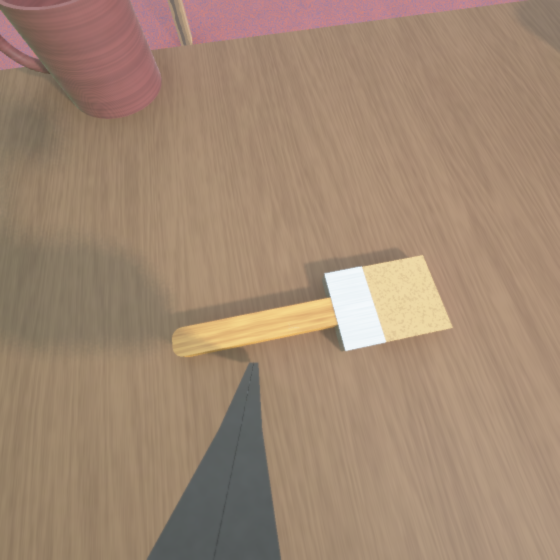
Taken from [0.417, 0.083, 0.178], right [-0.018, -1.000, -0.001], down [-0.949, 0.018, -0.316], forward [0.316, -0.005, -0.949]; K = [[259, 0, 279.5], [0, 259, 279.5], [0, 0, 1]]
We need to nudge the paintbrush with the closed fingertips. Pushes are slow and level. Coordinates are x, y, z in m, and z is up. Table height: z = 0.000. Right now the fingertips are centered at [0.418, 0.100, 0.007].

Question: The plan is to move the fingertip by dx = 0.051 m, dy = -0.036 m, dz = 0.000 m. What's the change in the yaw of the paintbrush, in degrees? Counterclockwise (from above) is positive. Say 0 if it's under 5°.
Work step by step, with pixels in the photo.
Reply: The push goes from [254, 366] to [306, 287].
In the photo, it goes mostly up.
The center of mass is at [336, 311].
The push's line passes left of the center of mass.
Pushing up, left of the center of mass, turns it clockwise.
Answer: -24

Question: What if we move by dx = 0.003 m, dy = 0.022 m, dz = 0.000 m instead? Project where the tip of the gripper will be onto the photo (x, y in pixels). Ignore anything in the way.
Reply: [218, 361]

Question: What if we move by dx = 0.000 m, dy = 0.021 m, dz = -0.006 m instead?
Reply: [222, 366]

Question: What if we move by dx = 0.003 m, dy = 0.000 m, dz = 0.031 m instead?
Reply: [248, 360]
